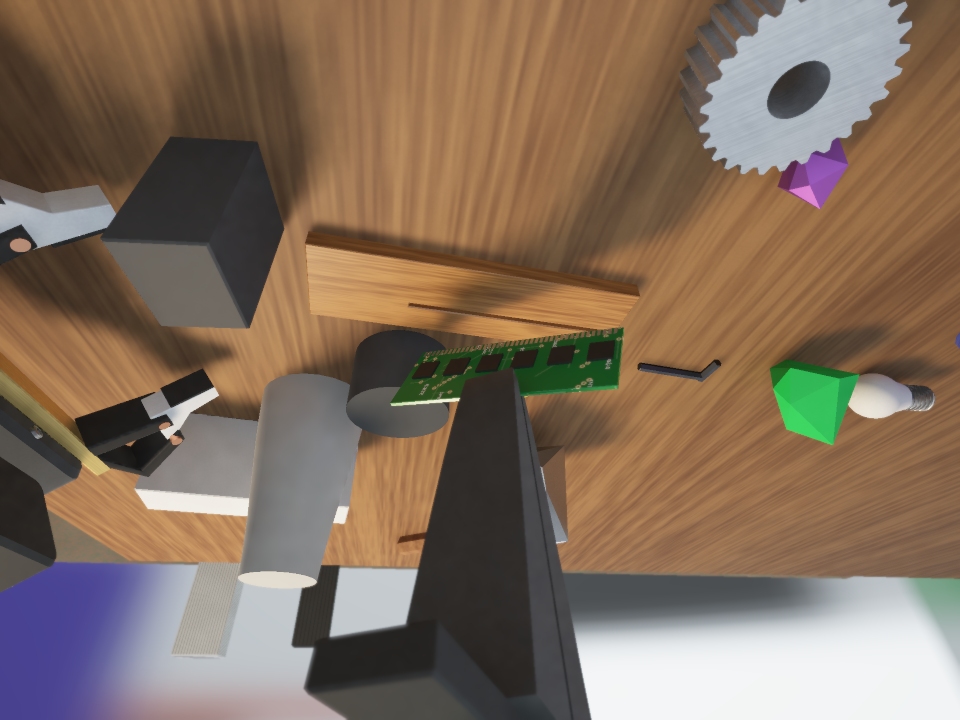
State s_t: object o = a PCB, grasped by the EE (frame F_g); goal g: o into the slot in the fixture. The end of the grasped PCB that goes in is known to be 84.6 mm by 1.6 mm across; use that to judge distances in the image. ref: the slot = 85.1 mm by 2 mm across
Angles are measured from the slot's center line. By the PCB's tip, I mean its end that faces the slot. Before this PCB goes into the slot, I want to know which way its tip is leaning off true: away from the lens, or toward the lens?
Away from the lens
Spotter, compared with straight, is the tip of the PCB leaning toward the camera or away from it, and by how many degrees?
Away from the camera, 19°
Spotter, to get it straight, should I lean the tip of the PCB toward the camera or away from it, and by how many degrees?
Toward the camera, 19°
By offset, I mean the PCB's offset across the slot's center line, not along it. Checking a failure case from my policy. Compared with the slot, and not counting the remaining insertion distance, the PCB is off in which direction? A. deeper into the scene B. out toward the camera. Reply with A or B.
B
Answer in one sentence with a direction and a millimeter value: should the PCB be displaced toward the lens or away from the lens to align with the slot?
It should be displaced 5.3 mm away from the lens.
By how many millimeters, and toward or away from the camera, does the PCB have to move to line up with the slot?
5.3 mm away from the camera.
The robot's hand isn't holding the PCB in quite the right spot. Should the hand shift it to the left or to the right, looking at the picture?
It should shift it to the left.
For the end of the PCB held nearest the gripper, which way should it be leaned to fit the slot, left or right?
right
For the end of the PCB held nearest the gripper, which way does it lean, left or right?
left
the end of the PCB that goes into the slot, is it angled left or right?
right
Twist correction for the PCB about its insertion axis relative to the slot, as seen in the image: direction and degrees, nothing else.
clockwise 35°
